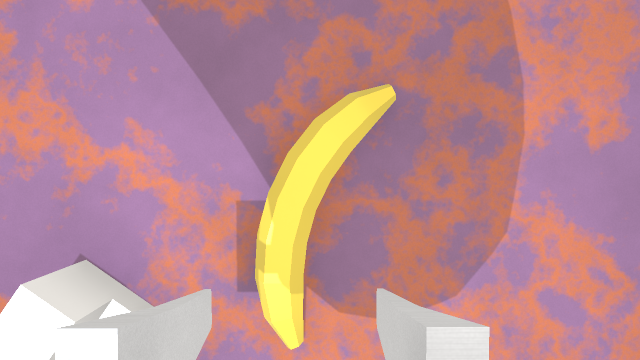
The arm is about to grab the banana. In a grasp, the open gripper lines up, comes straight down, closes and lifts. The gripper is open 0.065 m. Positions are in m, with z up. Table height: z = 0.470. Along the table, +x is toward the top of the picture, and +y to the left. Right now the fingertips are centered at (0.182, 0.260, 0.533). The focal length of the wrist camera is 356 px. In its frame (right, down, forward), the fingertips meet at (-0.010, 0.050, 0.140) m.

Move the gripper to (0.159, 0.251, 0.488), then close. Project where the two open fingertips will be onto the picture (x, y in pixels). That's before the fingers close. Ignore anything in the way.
(255, 317) and (380, 317)

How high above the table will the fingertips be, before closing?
0.018 m

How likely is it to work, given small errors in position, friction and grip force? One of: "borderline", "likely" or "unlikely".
unlikely
